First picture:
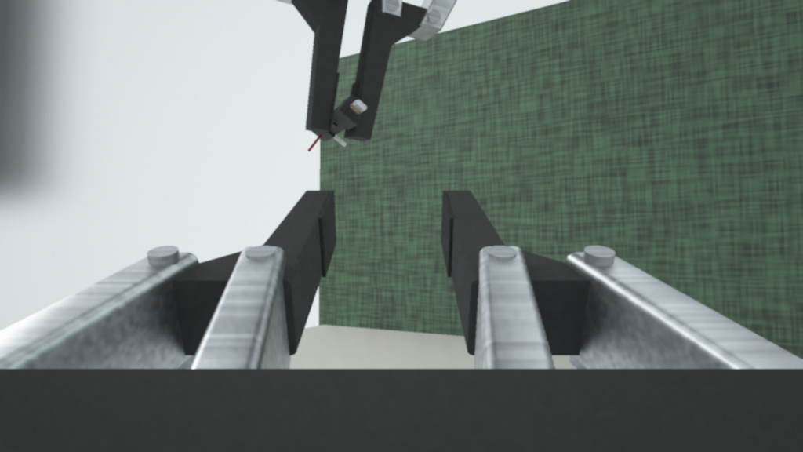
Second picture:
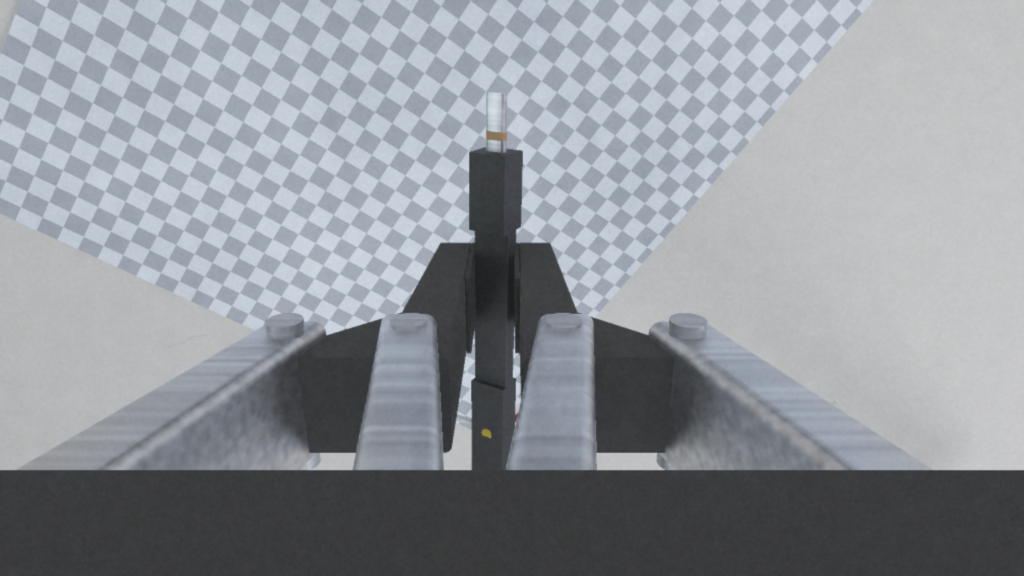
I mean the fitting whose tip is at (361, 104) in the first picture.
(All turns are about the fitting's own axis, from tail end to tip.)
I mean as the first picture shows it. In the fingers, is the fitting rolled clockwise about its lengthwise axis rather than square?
Yes

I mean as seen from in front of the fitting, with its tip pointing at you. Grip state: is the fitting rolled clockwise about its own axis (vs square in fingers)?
Yes

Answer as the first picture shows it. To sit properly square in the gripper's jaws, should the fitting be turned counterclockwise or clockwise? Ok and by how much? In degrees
29 degrees counterclockwise

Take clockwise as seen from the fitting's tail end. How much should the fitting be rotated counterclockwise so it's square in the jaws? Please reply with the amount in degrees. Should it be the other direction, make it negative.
-29
